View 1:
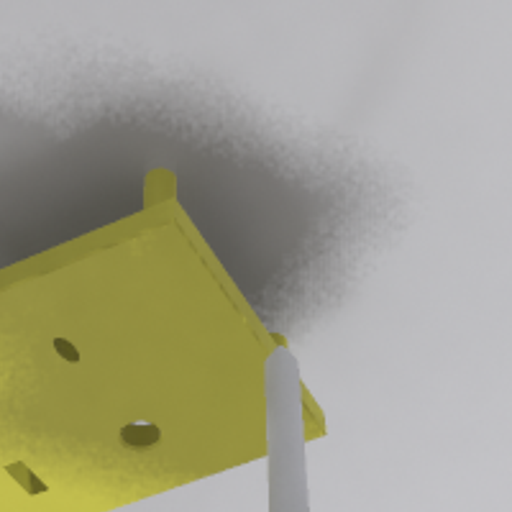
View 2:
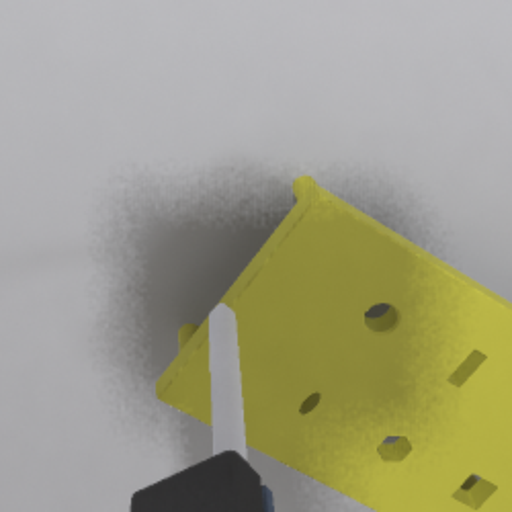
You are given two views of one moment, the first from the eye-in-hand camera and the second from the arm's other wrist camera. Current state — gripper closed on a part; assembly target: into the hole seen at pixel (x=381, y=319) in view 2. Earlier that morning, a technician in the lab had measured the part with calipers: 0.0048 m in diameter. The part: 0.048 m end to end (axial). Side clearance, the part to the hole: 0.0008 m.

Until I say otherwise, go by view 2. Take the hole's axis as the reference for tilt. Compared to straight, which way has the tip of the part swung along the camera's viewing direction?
Toward the camera
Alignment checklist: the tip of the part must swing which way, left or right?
left
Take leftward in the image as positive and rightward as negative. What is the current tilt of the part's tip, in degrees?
-5.7°
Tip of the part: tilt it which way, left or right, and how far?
5.7° to the left
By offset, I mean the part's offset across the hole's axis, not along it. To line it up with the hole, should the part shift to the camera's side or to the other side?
the other side
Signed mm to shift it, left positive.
-27 mm
